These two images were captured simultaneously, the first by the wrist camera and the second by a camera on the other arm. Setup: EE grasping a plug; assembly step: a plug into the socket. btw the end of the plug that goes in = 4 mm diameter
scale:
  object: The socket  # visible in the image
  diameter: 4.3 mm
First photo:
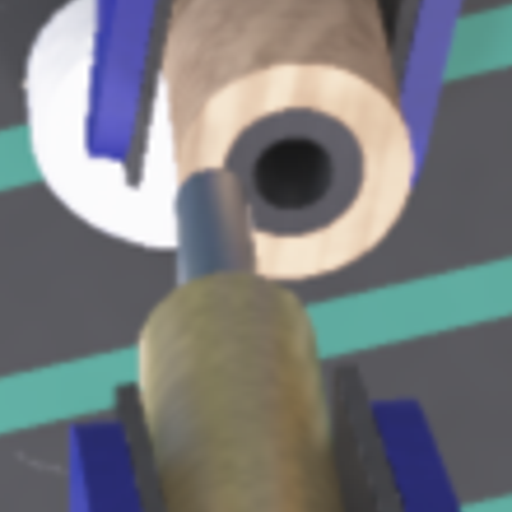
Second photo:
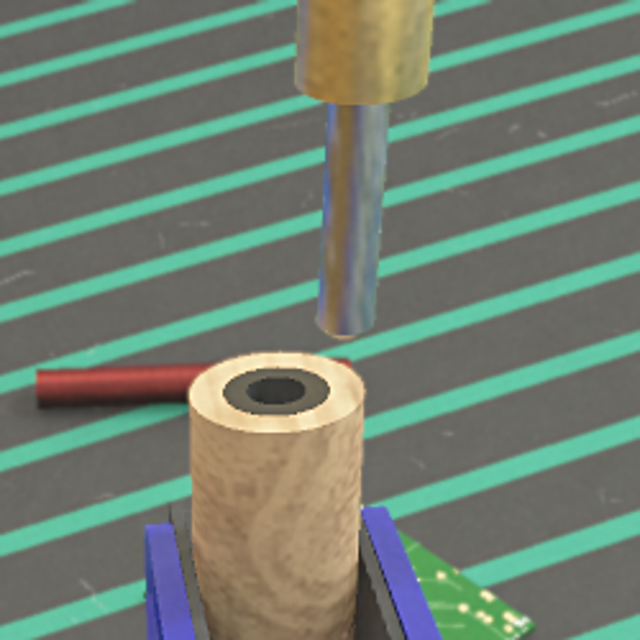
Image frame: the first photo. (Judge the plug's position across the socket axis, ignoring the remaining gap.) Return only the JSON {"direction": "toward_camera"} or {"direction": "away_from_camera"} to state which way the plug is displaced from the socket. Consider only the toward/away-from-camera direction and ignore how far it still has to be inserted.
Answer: {"direction": "toward_camera"}

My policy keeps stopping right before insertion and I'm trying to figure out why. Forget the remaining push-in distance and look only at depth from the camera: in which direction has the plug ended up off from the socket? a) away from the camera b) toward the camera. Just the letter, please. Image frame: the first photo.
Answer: b

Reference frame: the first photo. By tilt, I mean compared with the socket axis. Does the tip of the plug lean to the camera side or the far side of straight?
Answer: It leans to the far side, by 3°.

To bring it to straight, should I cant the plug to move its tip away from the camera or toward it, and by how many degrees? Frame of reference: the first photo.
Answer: Tip toward the camera, 3°
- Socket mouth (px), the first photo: (293, 173)
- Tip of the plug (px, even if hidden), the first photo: (210, 198)
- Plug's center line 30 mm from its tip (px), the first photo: (240, 470)
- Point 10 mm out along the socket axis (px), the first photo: (308, 260)
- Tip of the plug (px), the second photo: (344, 329)
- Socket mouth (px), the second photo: (276, 391)
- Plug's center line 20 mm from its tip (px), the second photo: (362, 49)
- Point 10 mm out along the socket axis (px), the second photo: (277, 261)
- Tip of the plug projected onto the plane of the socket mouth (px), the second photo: (342, 387)
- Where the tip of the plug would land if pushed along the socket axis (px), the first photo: (205, 160)

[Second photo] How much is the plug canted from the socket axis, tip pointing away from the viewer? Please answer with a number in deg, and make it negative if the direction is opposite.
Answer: +2

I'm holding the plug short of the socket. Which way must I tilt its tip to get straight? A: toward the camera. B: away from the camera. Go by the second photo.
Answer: A
